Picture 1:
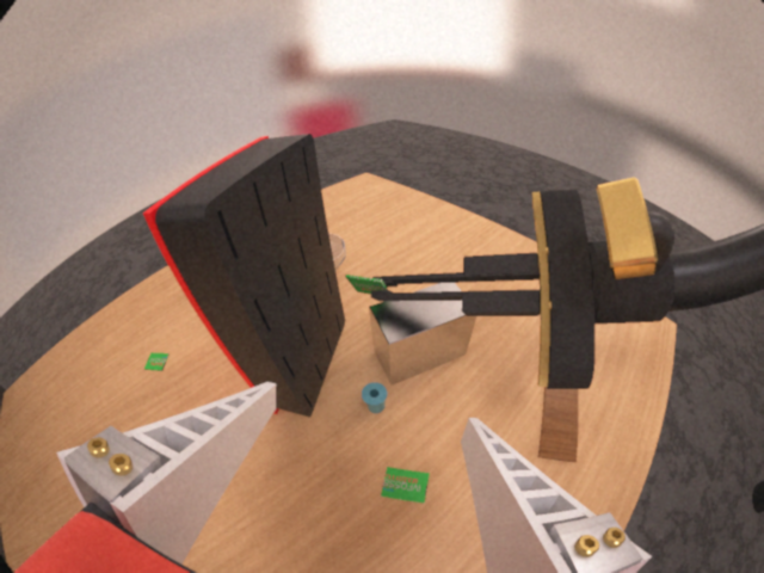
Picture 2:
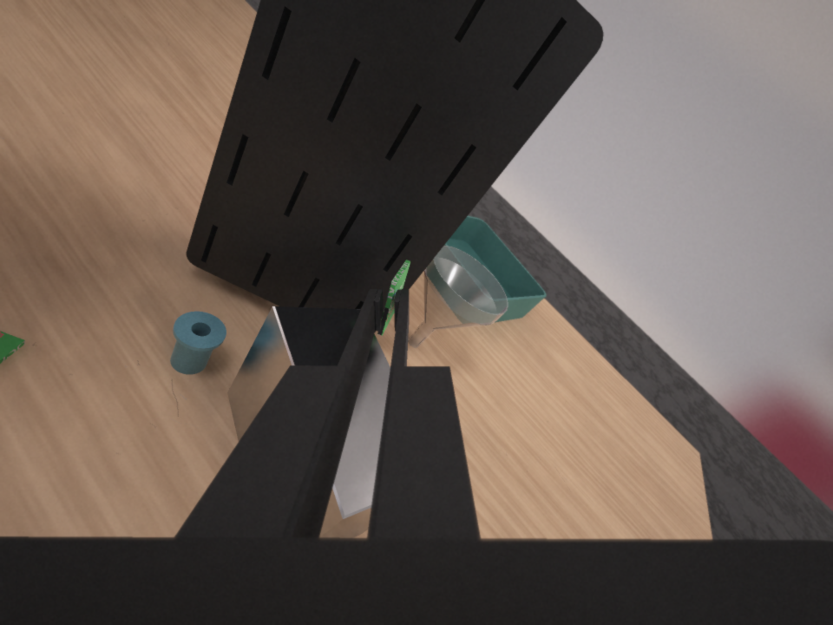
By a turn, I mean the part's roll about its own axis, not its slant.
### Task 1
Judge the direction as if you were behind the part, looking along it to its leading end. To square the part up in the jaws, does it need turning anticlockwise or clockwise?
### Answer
anticlockwise
